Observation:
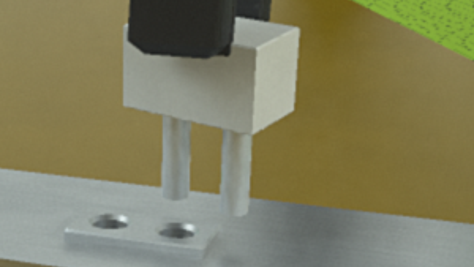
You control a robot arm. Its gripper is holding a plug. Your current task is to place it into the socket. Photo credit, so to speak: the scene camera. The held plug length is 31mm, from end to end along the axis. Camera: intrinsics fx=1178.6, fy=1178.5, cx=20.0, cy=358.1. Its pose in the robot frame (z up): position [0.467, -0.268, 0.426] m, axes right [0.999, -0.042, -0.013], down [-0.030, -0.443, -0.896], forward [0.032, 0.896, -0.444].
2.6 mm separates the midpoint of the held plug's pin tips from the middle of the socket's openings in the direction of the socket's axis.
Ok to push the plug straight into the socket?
Not yet. Tilt the plug's top 6° further from the camera, pivoting on its leading end. Turn it 17° anticlockwise, as seen from its top. Shift the plug 10.3 mm to the left and 5.5 mm nearer to the camera. Then slide it straight in.

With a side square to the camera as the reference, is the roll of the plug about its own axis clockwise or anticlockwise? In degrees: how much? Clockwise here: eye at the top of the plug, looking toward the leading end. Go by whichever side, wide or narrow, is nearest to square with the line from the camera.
Clockwise, 32°

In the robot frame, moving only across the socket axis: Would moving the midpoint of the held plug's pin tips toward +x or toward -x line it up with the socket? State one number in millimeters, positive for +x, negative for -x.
-11.1

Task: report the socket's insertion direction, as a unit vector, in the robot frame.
[0.00, 0.00, -1.00]

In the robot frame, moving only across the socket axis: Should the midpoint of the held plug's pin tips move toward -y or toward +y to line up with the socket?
-y

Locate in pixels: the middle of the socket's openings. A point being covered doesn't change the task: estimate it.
[143, 225]

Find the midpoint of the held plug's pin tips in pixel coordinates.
[204, 202]

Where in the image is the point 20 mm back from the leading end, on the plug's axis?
[207, 91]

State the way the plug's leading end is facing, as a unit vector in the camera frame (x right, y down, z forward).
[0.05, 0.85, 0.52]

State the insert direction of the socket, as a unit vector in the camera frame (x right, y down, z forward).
[0.01, 0.90, 0.44]

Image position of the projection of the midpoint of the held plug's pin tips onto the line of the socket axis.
[143, 211]
